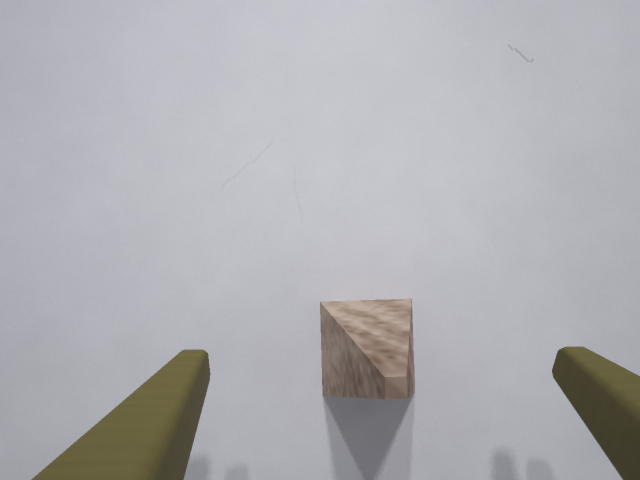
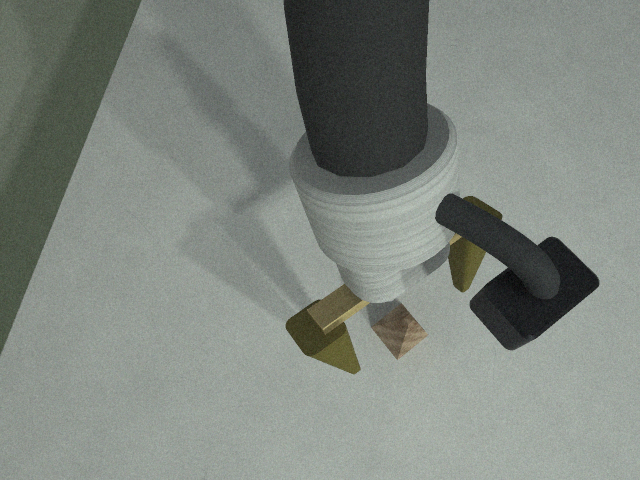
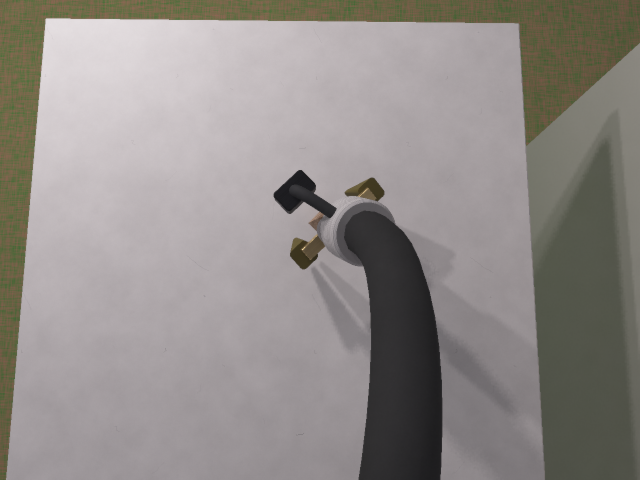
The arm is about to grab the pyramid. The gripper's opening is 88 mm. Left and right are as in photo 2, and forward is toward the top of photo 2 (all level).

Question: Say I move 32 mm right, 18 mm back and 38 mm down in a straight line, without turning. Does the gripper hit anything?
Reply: Yes
